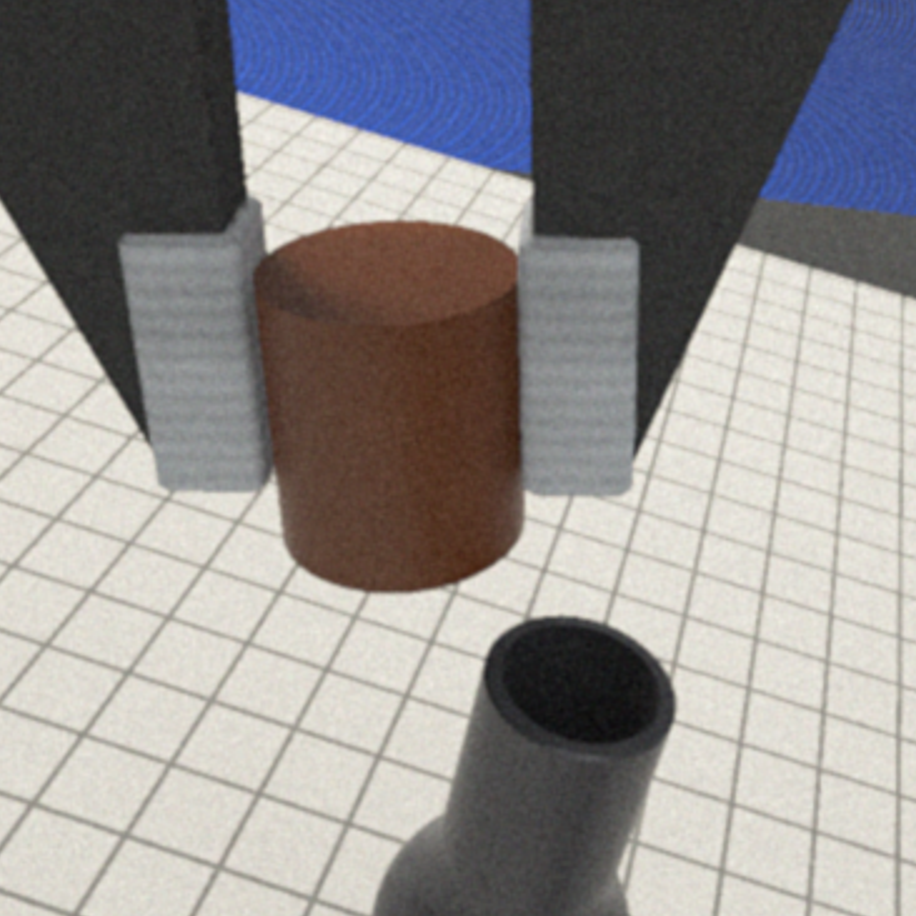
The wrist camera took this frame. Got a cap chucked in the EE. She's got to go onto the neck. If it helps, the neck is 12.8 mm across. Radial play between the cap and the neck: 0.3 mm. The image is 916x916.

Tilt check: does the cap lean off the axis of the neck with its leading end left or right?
Right
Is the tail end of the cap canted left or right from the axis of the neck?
Left
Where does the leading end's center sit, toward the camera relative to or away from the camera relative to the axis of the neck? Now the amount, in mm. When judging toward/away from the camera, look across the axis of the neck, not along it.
Away, 6.3 mm
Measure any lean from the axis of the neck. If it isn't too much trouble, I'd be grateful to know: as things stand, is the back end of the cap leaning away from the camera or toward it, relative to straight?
Away
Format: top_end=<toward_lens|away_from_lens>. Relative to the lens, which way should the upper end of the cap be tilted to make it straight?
top_end=toward_lens
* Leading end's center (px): (404,524)
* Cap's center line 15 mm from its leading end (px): (391,320)
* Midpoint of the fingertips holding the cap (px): (401,465)
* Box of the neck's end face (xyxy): [483, 612, 677, 758]
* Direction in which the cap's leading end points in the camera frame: [-0.01, 0.88, 0.47]
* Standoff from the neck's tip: 3.7 mm
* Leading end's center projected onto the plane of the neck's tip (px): (395,567)
